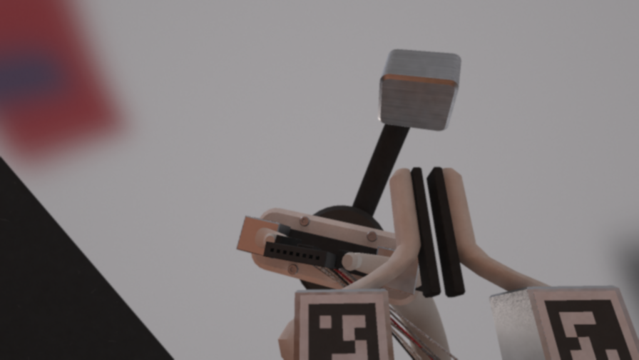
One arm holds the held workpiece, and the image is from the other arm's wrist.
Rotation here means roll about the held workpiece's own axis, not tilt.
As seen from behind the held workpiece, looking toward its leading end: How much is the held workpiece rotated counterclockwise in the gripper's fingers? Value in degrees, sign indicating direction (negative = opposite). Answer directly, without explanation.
-4.0
